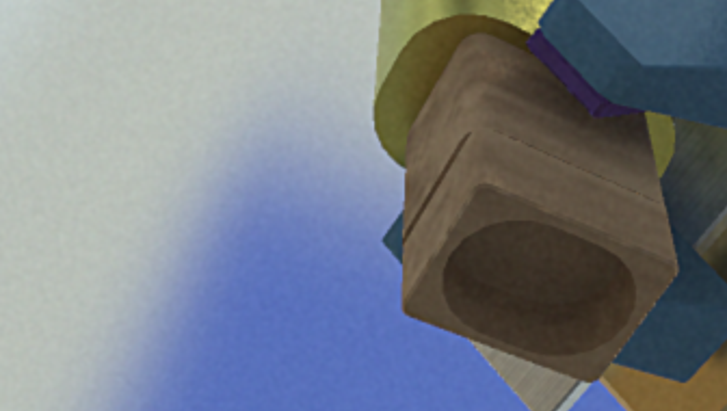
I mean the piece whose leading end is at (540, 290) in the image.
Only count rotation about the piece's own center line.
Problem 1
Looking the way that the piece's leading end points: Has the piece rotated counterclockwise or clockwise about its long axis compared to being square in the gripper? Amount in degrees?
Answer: Clockwise, 4°
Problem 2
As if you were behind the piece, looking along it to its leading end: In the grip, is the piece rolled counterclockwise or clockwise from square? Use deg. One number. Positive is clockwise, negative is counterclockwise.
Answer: 4
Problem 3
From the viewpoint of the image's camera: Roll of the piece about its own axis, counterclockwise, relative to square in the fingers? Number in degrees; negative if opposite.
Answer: 4
